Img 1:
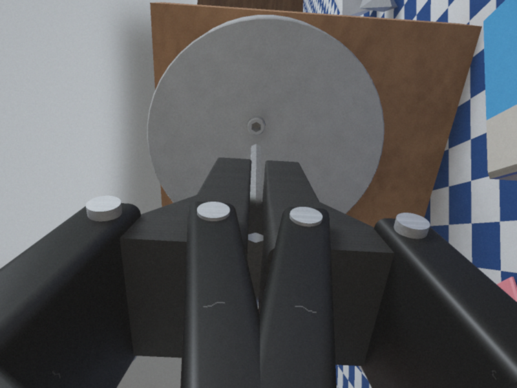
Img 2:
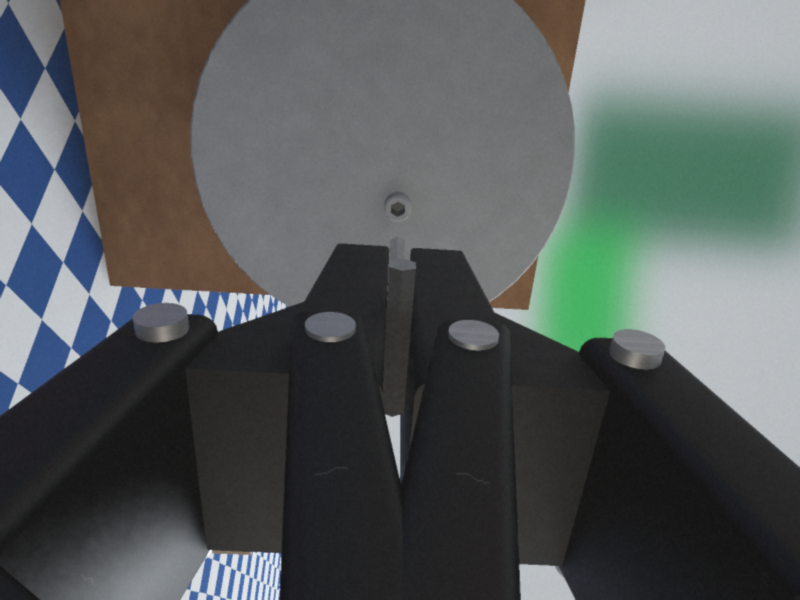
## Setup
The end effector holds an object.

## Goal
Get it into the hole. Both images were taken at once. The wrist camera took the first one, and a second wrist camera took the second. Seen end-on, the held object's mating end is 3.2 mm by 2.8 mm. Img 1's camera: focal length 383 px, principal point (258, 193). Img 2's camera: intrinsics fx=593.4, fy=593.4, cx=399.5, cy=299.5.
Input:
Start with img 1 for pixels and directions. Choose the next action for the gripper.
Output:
It's lined up and straight, so guide it straight in.
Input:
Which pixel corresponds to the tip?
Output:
(255, 148)
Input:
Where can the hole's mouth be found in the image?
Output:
(256, 127)
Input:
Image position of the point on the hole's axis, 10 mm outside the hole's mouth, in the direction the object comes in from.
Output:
(256, 136)
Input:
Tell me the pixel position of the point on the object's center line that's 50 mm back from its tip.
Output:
(255, 246)
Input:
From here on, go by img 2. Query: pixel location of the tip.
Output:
(397, 243)
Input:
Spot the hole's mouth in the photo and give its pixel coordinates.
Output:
(397, 209)
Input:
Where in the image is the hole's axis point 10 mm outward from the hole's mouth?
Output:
(397, 224)
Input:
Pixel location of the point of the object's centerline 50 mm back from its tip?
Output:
(392, 400)
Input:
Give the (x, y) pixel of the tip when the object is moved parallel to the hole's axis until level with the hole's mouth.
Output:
(397, 208)
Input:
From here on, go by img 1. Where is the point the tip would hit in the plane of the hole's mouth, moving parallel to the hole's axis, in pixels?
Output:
(256, 127)
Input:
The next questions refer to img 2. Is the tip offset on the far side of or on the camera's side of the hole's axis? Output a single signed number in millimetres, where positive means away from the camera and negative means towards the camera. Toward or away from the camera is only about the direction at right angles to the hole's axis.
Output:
0
